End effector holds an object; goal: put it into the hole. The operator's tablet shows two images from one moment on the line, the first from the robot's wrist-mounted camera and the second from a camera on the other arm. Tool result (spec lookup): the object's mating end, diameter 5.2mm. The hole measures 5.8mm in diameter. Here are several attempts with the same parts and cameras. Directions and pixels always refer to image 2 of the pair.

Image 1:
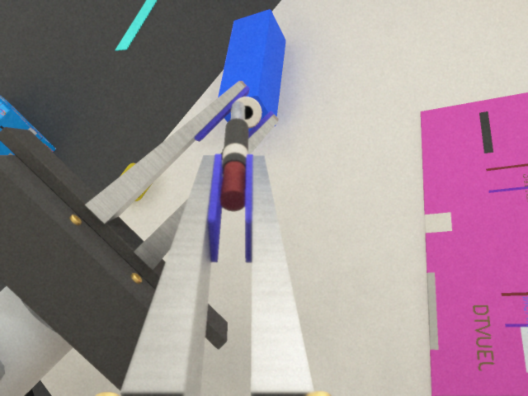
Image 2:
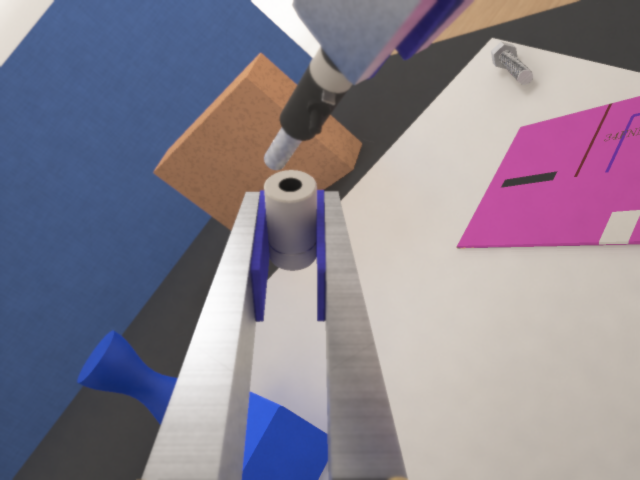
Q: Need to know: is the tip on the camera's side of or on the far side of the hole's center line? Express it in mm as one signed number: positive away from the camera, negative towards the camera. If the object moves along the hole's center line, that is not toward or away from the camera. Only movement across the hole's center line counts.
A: -1

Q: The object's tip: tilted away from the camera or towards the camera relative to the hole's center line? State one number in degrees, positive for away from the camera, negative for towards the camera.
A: 25
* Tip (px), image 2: (274, 160)

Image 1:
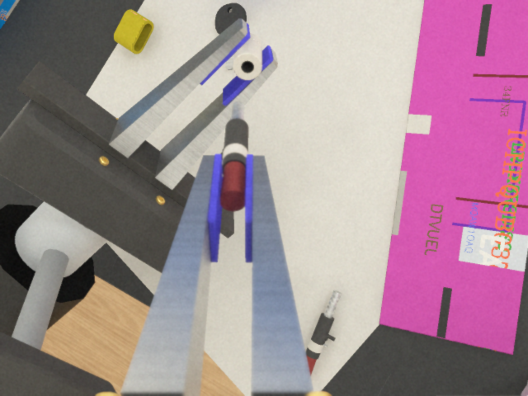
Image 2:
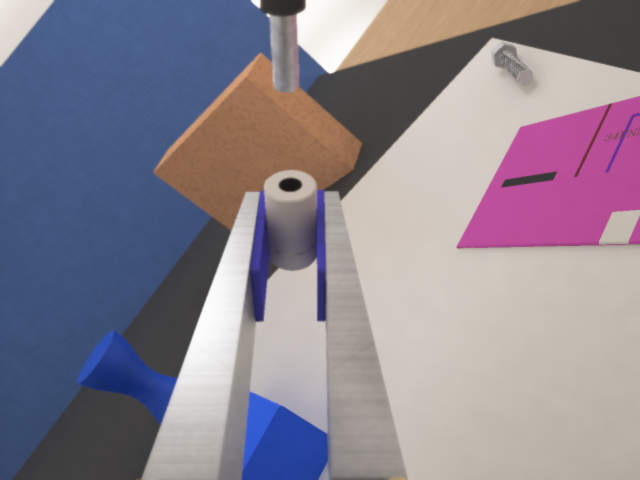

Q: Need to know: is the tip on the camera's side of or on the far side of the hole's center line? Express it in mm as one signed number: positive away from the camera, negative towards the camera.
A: -5

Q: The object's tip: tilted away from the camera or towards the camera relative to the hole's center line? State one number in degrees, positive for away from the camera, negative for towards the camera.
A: 0
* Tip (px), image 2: (286, 86)

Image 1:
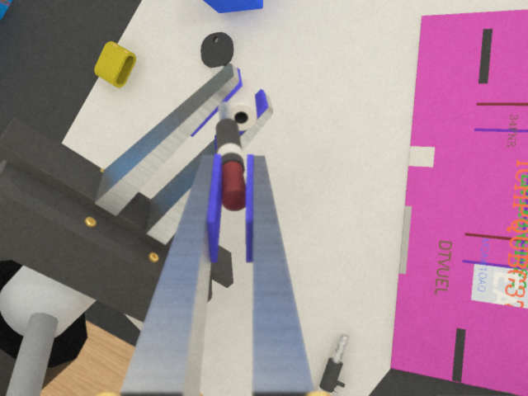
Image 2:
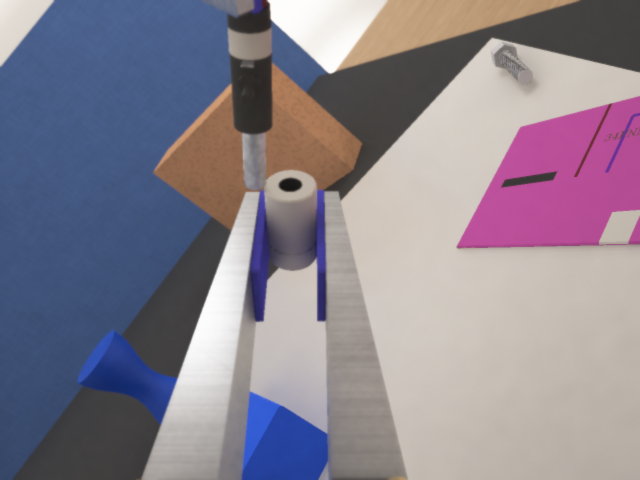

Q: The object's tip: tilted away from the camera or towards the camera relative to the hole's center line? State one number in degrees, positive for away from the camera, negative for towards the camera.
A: -2
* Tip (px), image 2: (255, 183)
